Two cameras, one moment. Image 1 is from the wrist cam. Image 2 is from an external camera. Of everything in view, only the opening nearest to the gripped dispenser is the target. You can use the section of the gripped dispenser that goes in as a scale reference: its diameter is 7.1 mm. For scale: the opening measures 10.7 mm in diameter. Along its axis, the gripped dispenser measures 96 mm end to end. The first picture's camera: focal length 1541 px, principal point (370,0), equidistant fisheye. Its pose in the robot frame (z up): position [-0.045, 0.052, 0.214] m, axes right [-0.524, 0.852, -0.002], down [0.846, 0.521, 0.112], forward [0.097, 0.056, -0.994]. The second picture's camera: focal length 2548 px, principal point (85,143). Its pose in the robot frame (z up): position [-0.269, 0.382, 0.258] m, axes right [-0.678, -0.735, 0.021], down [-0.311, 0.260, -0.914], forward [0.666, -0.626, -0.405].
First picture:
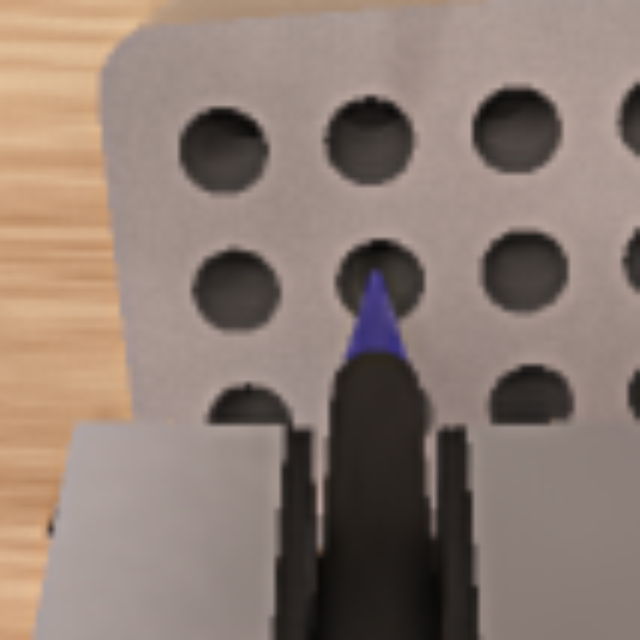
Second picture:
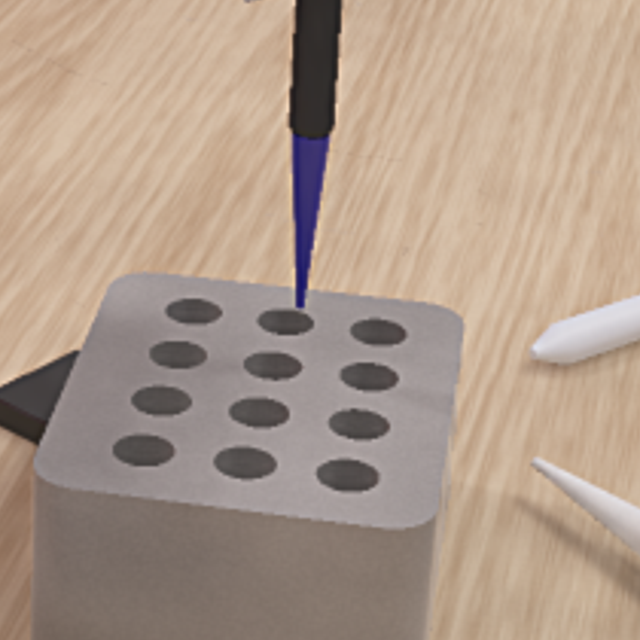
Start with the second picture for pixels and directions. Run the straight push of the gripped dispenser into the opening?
No. Move the gripped dispenser 4.2 mm to the left. Then guide it straight in.
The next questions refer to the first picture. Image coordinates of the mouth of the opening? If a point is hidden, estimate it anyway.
(380,282)
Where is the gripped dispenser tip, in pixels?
(376,278)
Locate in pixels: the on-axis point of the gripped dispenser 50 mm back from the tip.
(376,456)
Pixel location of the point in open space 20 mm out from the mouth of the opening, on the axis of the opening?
(381,336)
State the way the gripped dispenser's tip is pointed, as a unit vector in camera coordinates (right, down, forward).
[0.00, -0.11, 0.99]
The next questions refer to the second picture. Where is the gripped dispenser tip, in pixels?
(300,307)
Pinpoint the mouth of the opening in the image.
(272,365)
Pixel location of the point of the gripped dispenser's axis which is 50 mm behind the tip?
(316,46)
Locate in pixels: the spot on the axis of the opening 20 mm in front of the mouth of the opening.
(278,266)
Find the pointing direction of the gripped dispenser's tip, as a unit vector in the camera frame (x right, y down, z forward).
[-0.02, 0.91, 0.40]
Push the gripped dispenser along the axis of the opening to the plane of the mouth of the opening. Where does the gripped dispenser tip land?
(296,367)
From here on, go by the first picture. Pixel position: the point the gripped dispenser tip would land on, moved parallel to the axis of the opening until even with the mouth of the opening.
(375,248)
